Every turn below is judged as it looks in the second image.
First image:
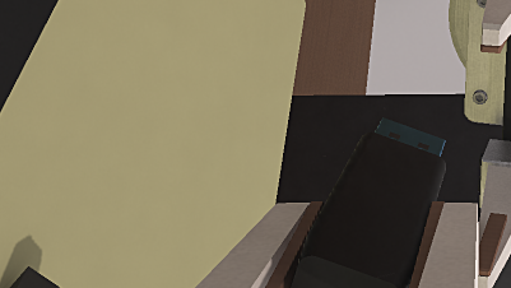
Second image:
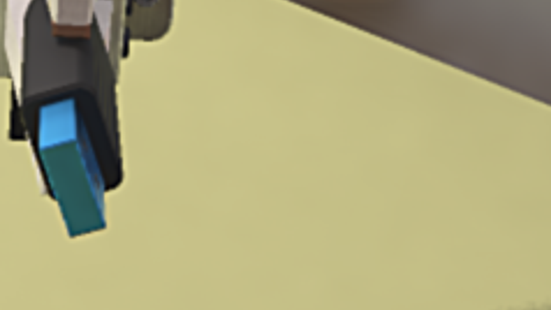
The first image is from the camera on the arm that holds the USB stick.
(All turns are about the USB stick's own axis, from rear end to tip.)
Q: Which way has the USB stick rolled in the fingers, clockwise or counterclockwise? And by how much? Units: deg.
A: 21 degrees counterclockwise
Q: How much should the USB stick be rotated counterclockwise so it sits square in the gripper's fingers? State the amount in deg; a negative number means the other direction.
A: -21
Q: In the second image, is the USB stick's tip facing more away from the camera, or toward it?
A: toward
